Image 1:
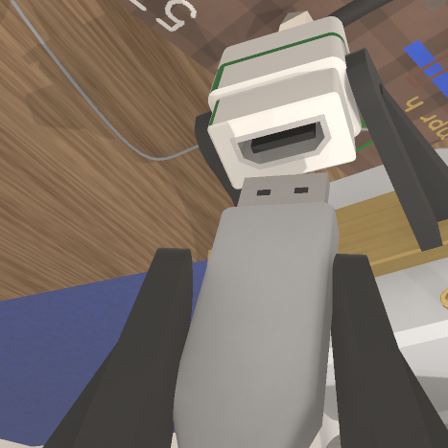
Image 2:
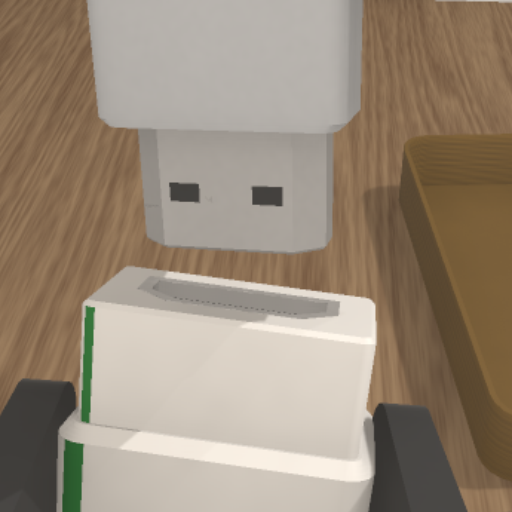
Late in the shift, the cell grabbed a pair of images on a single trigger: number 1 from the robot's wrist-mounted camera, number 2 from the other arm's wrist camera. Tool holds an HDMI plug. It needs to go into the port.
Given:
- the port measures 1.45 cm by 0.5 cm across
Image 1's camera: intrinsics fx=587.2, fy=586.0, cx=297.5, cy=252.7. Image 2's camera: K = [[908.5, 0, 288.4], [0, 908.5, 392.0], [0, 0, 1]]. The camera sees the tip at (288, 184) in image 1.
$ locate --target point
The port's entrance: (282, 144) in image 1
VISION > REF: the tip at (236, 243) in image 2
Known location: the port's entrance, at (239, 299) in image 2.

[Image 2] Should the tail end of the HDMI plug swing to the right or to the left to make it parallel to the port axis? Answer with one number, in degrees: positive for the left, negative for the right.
-8
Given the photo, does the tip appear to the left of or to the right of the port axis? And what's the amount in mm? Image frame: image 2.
1 mm left
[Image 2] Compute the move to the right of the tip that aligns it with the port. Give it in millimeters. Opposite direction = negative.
1
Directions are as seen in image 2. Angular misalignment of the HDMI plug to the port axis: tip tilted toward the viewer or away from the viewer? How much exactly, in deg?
5° away
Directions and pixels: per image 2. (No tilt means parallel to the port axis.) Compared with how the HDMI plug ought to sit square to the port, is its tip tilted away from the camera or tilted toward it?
Away from the camera
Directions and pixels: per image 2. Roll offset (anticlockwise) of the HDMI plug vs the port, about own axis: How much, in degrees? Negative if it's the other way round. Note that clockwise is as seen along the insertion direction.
-8
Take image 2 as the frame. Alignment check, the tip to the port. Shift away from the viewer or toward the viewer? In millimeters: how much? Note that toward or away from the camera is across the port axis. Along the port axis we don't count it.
4 mm away
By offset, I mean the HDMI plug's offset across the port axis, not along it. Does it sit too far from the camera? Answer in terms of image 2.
No.
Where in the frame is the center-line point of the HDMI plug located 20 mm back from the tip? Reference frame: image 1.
(271, 275)
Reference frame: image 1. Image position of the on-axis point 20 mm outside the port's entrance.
(275, 214)
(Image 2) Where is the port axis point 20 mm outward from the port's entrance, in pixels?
(265, 41)
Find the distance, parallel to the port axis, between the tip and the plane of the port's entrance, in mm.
6 mm
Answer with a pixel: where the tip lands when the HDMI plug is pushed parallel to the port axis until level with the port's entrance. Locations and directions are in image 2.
(229, 312)
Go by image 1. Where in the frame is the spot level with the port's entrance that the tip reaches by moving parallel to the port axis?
(289, 166)
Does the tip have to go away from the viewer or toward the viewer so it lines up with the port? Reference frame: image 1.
toward
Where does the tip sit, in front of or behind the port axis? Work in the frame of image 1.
behind
